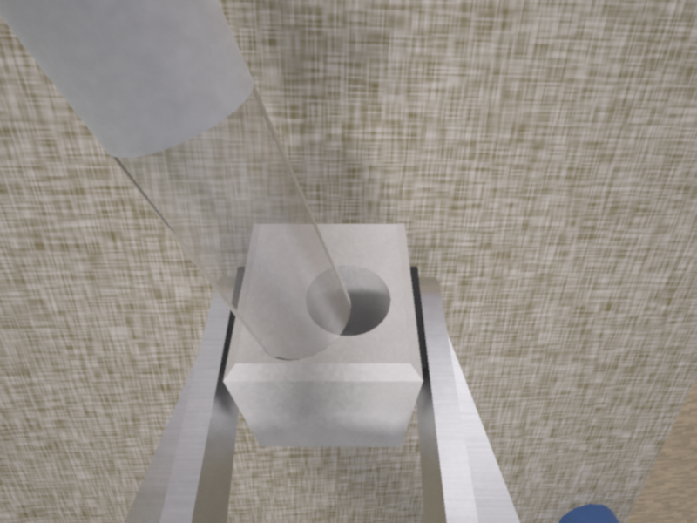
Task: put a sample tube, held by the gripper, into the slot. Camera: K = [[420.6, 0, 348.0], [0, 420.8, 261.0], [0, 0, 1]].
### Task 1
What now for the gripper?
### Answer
Tilt the sample tube's tail end 16° to the right and 8° toward the viewer, pivoting on its tip. Move the sample tube 7.5 mm to the right and 16.7 mm away from the viewer. Then slide it straight in.
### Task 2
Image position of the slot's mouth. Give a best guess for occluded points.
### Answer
(348, 298)
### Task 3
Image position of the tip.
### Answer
(304, 319)
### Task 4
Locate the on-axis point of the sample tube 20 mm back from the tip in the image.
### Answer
(241, 213)
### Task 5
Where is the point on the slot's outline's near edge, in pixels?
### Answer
(351, 335)
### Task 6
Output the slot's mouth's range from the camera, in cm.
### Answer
8.7 cm
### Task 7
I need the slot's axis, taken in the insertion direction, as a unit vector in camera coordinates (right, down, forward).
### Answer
[0.00, 0.63, 0.78]
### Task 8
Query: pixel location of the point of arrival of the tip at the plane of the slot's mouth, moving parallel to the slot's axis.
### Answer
(313, 378)
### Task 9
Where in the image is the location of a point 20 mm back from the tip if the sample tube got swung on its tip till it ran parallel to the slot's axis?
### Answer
(289, 221)
